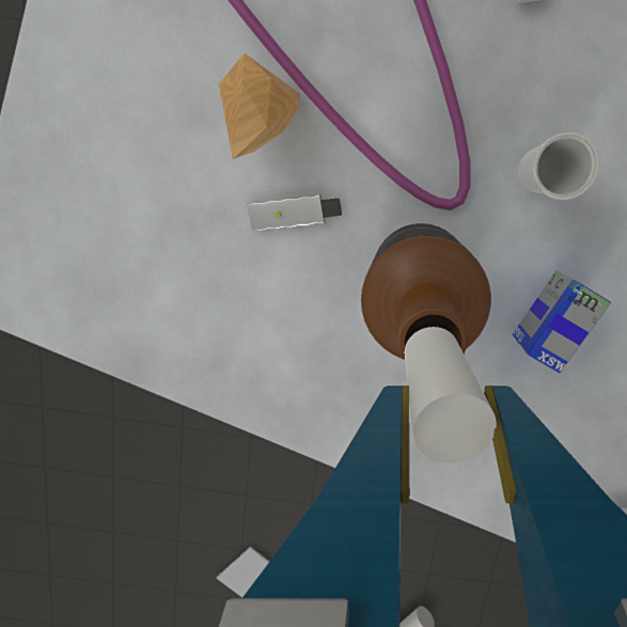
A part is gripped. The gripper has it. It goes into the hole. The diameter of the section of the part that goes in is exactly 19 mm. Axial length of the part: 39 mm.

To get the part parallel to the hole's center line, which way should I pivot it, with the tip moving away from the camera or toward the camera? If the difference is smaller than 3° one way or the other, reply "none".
away
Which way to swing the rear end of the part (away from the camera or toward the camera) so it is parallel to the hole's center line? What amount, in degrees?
8° toward
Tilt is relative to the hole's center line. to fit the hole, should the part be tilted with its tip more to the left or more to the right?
right
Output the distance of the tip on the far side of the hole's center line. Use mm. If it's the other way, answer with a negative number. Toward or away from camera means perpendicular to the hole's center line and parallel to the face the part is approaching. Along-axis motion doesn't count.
0
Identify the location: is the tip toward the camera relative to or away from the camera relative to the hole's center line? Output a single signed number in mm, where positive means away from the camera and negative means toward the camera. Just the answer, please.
0
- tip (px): [431, 351]
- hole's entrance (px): [433, 342]
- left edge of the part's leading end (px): [404, 357]
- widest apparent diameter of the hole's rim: 57 px
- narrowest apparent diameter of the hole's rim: 54 px
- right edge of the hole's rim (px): [461, 337]
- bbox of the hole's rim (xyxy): [404, 314, 461, 368]
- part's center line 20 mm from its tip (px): [441, 385]
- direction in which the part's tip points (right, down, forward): [-0.09, -0.37, 0.92]
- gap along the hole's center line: 8 mm
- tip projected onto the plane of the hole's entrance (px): [430, 343]
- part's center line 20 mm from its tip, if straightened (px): [435, 377]
